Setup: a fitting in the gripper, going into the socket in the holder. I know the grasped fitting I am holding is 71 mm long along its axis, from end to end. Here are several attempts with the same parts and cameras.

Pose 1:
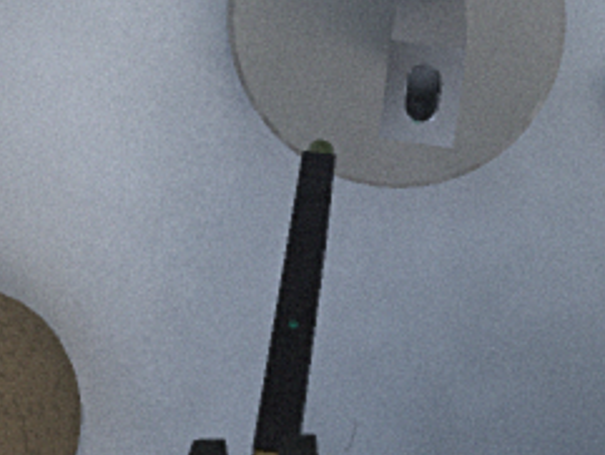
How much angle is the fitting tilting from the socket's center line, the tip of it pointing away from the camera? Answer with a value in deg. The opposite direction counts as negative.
-10

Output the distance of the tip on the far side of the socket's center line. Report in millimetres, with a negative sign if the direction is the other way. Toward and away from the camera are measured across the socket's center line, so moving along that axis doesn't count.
+5.1

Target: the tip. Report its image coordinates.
[320, 156]

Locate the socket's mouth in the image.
[422, 94]

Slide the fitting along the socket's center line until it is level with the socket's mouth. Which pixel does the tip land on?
[327, 130]

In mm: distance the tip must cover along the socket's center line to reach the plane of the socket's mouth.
Hard to tell when looking along the axis: probably 5 to 22 mm. A look from the side would settle it.

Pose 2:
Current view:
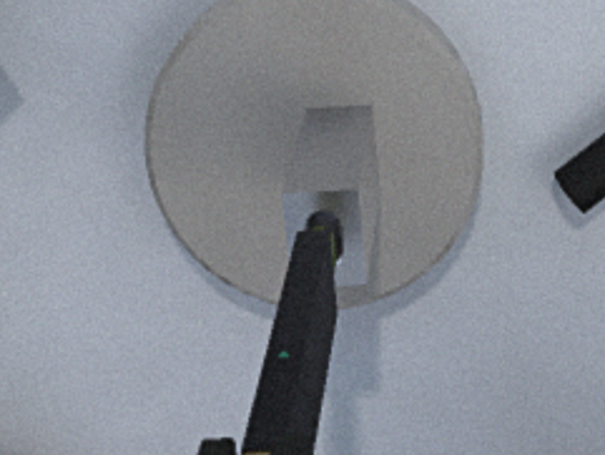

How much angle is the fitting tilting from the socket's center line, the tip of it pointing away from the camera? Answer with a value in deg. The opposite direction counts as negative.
0

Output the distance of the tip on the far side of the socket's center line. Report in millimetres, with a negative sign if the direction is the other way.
0.0

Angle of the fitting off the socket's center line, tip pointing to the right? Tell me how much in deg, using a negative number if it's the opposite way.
0

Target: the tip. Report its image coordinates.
[323, 245]

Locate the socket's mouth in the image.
[324, 239]

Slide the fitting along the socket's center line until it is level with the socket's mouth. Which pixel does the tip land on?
[324, 239]

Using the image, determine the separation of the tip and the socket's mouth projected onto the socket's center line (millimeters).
1.5 mm

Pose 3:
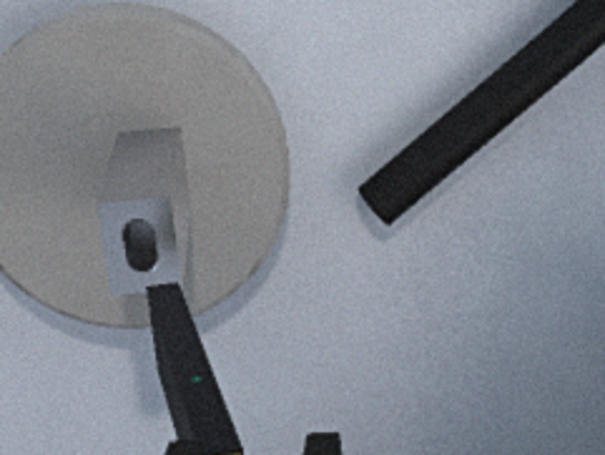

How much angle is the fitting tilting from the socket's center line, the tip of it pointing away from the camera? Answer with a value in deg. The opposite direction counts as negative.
+5

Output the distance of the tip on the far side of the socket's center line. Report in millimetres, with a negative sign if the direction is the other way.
+1.9

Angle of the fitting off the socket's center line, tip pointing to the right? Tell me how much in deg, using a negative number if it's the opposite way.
-7

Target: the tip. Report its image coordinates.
[160, 305]

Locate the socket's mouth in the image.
[139, 246]

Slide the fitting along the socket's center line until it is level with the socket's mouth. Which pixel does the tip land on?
[165, 269]

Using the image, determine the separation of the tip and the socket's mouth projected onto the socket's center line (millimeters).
10.8 mm

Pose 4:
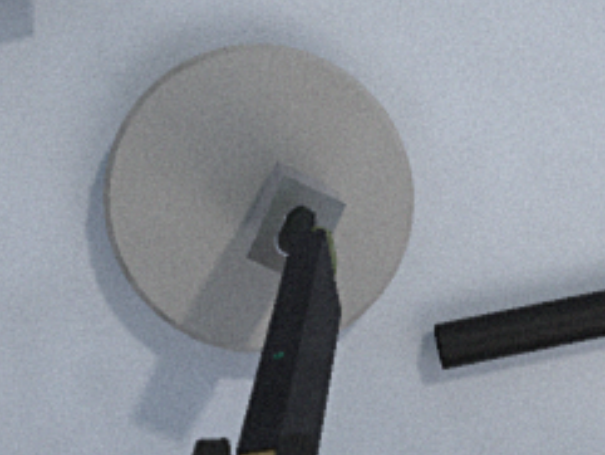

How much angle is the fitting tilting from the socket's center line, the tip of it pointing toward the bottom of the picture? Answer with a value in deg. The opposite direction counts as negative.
-14

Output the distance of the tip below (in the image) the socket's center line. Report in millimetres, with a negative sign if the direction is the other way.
-0.4

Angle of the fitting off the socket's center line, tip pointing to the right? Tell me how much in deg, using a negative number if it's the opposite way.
+7

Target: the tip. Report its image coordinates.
[323, 245]

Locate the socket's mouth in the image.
[296, 230]

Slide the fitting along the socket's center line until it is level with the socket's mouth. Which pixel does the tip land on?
[314, 226]

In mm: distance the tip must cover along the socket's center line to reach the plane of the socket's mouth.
Hard to tell when looking along the axis: probably 16 to 35 mm. A look from the side would settle it.

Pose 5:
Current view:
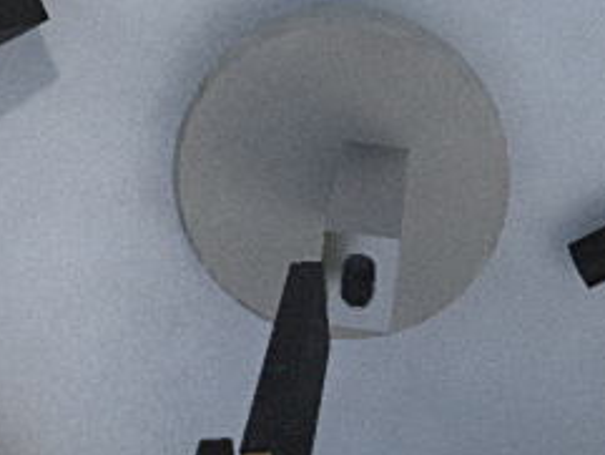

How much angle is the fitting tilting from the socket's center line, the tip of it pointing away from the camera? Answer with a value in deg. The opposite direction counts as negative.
+4

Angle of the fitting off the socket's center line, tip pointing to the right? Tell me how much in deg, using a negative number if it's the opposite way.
0

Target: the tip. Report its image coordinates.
[316, 280]

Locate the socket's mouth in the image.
[357, 282]

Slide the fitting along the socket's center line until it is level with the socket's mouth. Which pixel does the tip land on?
[317, 275]

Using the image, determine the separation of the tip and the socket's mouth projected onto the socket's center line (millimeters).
1.3 mm
